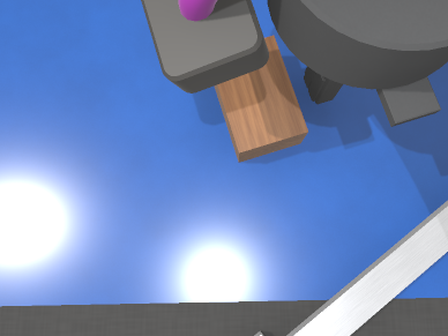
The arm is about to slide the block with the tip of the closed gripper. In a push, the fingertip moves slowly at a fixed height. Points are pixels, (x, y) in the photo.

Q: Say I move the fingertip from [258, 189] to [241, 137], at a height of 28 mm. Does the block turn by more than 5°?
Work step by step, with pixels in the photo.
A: In the photo, it goes mostly up.
The center of mass is at [255, 100]. Projected to the push's height, it's at [256, 94].
The push's line passes left of the center of mass.
Pushing up, left of the center of mass, turns it clockwise.
Answer: Yes.
